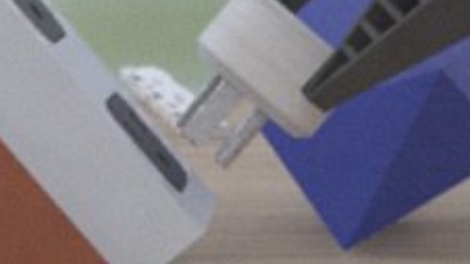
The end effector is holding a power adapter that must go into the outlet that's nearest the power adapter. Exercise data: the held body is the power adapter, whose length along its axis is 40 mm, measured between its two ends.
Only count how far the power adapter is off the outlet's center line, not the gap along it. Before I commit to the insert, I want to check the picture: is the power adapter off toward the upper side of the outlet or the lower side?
It's off toward the lower side in the picture.

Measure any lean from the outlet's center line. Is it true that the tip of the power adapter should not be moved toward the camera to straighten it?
Yes

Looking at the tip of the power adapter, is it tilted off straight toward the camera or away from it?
Toward

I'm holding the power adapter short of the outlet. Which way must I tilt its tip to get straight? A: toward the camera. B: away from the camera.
B

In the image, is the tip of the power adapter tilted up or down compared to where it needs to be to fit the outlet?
down
